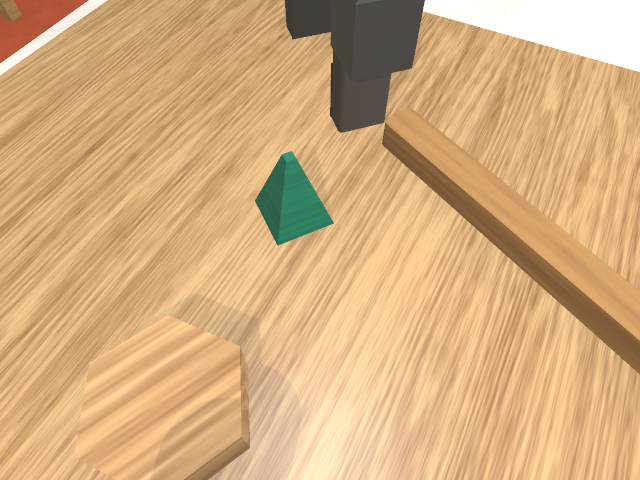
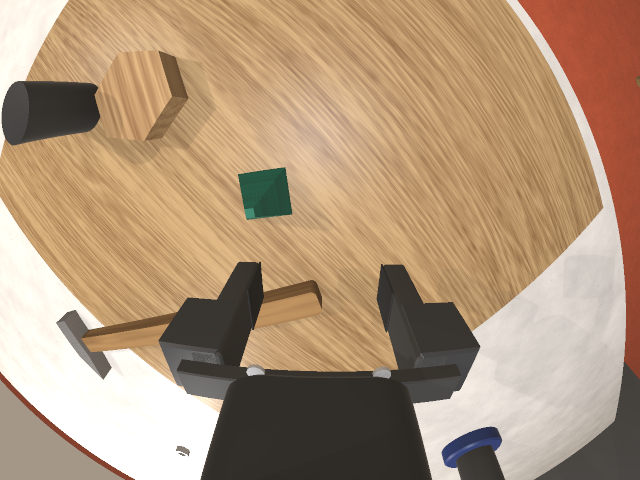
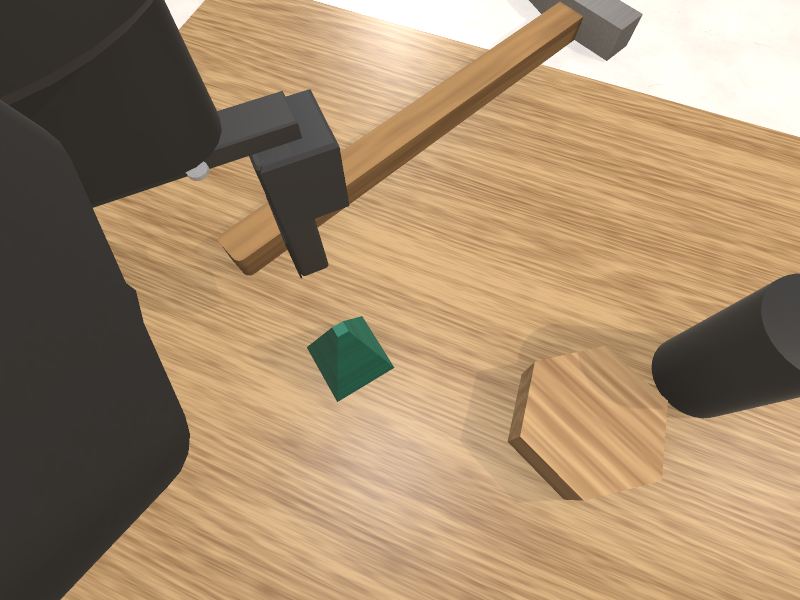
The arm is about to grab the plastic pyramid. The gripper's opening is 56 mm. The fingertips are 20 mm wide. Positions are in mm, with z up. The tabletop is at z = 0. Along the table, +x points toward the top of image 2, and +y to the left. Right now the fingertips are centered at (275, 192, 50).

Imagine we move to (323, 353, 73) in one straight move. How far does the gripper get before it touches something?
All the way

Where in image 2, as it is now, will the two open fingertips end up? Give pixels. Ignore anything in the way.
(5, 212) and (49, 208)
